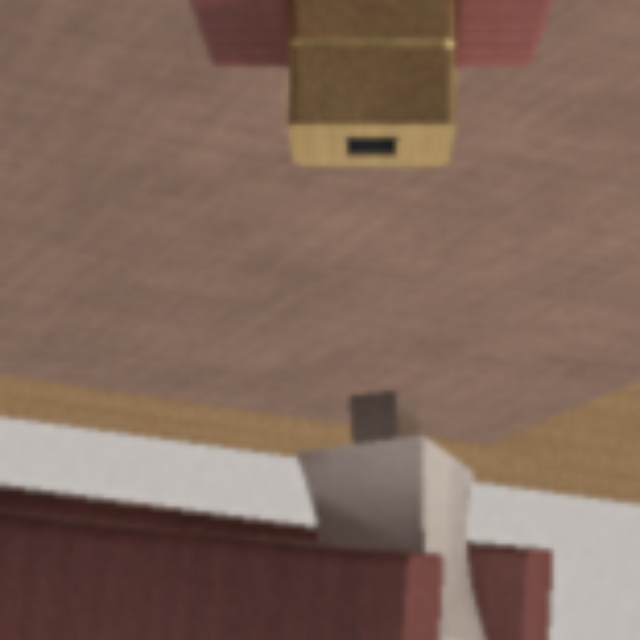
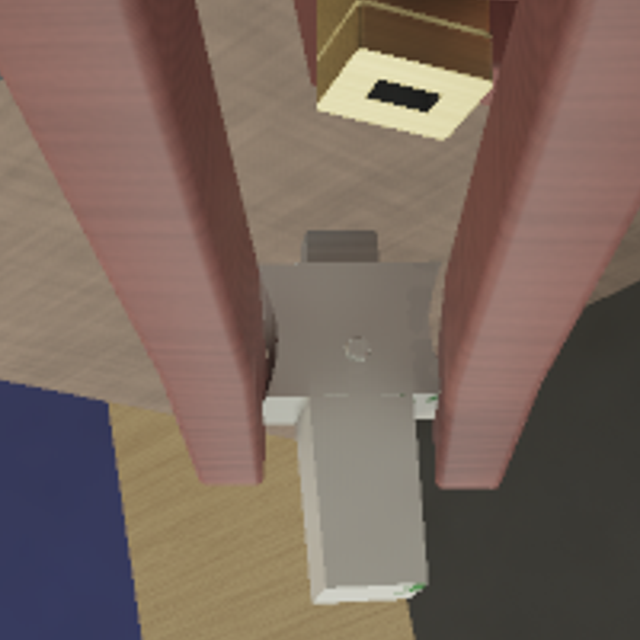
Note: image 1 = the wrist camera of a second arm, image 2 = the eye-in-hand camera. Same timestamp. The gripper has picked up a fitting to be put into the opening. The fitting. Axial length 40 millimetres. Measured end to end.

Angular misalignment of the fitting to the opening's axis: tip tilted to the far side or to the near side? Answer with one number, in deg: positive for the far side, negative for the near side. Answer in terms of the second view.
-7
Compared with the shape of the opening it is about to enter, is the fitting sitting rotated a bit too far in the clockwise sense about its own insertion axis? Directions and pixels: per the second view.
No
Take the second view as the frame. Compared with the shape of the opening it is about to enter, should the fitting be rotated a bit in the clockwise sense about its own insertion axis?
Yes
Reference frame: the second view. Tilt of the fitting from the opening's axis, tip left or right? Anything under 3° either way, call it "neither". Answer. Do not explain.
Left
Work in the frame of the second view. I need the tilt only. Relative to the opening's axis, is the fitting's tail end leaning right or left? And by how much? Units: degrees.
4° right
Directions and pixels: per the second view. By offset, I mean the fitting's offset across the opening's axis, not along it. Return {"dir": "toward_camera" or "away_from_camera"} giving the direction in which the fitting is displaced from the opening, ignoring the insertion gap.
{"dir": "toward_camera"}
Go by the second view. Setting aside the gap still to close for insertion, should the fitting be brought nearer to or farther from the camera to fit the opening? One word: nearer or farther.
farther
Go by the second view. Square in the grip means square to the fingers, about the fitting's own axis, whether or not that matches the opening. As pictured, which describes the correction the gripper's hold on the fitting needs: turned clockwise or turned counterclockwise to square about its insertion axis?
It needs to be turned counterclockwise.
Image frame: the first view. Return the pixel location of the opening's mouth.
(371,146)
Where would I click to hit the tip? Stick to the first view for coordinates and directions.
(383,400)
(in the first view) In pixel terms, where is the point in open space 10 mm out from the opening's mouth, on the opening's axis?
(371,269)
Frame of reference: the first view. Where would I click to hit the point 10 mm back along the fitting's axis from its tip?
(393,524)
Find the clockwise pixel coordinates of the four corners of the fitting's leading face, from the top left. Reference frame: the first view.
(348,395), (395,389), (416,406), (371,411)
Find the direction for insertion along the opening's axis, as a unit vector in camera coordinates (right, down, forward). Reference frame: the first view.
[0.00, -0.97, 0.26]
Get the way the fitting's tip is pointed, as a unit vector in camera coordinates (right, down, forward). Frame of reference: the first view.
[-0.08, -0.92, 0.37]
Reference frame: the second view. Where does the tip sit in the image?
(338,236)
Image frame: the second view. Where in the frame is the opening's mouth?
(403,96)
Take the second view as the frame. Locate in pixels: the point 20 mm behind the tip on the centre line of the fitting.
(352,409)
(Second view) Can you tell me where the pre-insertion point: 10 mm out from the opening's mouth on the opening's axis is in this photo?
(405,170)
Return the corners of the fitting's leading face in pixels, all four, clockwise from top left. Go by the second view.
(305,230), (376,229), (369,243), (300,243)
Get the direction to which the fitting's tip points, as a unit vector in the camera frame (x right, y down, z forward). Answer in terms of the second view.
[-0.08, -0.97, 0.23]
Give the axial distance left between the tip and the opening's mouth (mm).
19.8
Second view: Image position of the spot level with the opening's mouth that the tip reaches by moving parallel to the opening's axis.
(337,85)
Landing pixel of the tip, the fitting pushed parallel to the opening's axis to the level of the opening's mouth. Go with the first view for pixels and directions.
(382,164)
